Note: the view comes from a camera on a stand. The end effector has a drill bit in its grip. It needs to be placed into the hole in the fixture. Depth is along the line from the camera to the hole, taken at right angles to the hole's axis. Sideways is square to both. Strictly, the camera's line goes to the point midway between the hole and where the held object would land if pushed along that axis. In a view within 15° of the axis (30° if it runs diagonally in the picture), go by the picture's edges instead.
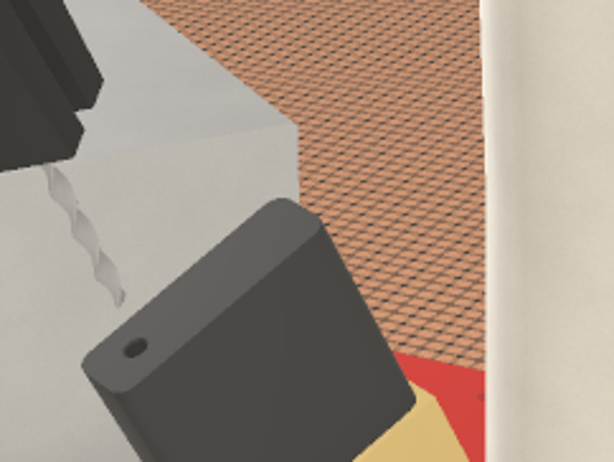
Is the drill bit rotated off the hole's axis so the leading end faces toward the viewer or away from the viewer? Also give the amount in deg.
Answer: 7° away

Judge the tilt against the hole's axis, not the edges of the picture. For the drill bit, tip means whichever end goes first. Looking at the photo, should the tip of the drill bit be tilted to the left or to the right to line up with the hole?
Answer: To the right.

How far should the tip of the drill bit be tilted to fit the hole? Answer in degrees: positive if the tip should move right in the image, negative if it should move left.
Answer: +2°
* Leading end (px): (120, 299)
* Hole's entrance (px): (135, 347)
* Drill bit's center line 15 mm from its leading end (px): (85, 235)
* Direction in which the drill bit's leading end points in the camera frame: [0.31, 0.58, 0.76]
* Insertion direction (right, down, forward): [0.39, 0.63, 0.68]
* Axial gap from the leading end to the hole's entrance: 8.8 mm
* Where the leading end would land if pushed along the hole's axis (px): (143, 338)
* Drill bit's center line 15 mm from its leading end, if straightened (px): (78, 231)
